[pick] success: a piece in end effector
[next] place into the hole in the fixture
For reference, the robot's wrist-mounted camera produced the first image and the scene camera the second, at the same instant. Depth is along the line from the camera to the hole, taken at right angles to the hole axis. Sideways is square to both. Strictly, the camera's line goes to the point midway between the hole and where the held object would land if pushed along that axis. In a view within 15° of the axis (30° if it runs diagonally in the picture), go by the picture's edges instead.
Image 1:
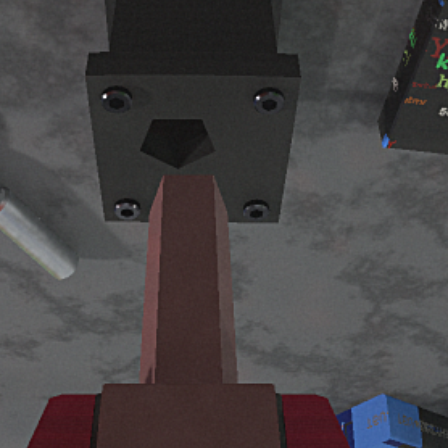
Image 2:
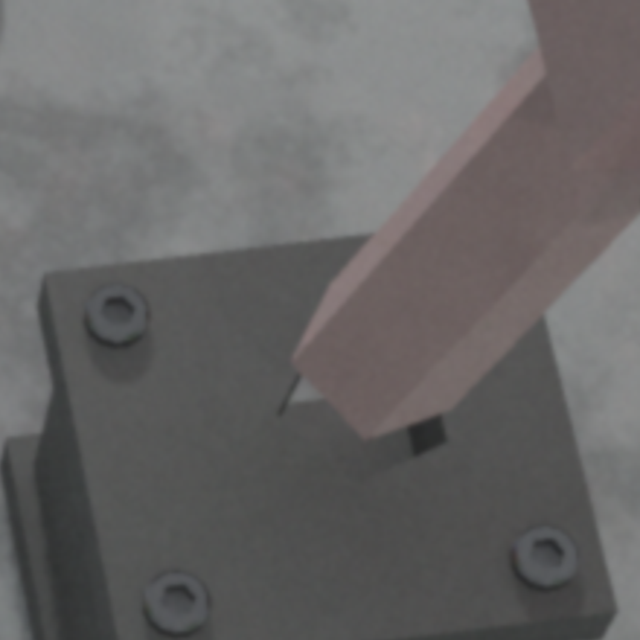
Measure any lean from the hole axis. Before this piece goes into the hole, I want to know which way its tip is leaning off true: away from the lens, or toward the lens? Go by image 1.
Away from the lens
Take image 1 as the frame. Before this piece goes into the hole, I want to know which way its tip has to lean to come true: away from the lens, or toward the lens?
Toward the lens
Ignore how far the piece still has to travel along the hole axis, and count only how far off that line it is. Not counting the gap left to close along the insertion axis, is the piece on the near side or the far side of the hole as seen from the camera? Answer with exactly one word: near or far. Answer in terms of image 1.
far
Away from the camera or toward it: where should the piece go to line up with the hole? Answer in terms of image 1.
Toward it
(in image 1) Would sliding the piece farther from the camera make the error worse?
Yes
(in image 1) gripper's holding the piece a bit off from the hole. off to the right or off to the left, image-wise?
to the right
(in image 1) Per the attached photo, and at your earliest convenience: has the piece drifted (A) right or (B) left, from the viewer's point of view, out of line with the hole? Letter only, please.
A
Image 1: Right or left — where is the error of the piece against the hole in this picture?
Right
